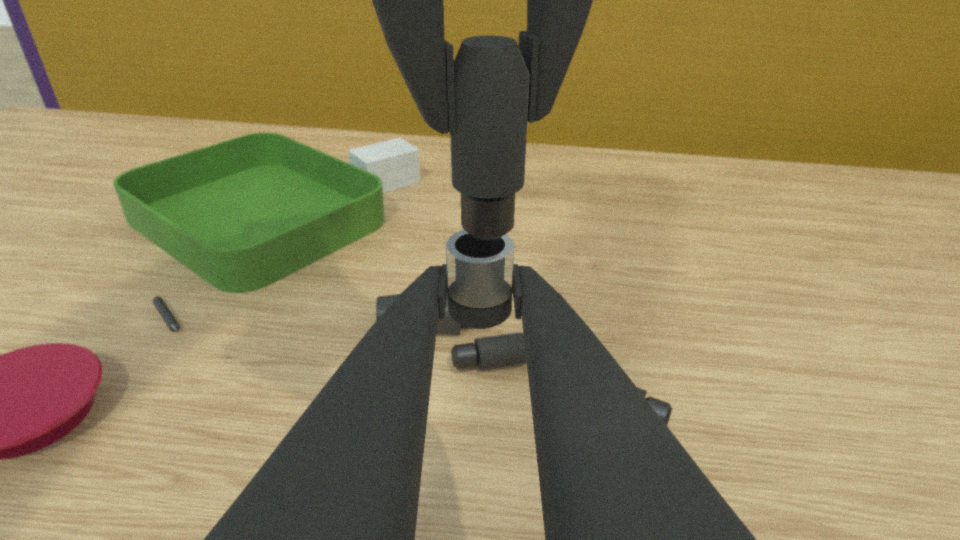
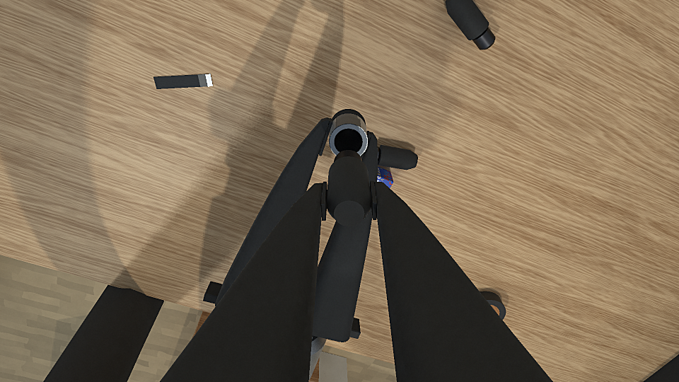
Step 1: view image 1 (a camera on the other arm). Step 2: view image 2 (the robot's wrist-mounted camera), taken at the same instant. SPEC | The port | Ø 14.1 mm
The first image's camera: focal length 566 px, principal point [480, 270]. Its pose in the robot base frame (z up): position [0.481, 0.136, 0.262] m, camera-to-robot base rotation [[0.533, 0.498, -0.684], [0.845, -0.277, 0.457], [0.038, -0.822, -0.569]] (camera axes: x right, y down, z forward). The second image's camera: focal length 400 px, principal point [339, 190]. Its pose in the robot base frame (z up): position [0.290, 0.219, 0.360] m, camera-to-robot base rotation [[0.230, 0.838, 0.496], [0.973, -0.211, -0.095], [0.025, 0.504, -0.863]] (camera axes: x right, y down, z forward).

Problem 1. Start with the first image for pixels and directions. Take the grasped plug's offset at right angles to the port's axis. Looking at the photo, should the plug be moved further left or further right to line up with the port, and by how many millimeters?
Further left, 2.0 mm
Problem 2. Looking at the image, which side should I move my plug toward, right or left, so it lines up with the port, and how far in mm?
Left, 2.0 mm
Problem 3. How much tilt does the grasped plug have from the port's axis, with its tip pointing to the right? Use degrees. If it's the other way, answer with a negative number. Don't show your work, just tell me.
0.0
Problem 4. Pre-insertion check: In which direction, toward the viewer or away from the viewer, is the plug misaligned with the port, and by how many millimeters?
Toward the viewer, 6.3 mm
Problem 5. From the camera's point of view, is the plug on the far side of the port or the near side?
The near side
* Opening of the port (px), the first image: [479, 244]
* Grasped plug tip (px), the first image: [487, 230]
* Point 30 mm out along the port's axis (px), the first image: [479, 142]
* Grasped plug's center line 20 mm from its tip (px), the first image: [488, 158]
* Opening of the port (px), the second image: [348, 142]
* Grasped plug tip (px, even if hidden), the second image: [348, 161]
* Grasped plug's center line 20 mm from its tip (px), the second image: [348, 180]
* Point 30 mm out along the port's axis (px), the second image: [349, 168]
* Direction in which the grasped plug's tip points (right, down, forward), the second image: [0.01, -0.49, 0.87]
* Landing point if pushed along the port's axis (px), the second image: [347, 154]
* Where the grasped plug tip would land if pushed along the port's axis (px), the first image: [487, 256]
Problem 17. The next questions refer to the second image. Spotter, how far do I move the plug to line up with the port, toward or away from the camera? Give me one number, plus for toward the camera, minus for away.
+6.6 mm
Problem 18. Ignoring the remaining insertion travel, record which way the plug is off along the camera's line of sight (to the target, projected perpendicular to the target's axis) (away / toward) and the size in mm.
Away, 6.6 mm
